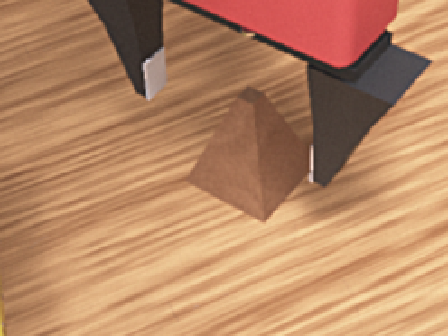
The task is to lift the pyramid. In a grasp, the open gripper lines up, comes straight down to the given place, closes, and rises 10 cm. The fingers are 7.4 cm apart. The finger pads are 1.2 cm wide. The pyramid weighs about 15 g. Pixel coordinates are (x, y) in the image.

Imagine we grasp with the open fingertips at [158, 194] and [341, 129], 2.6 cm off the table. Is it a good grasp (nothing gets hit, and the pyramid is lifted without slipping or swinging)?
No
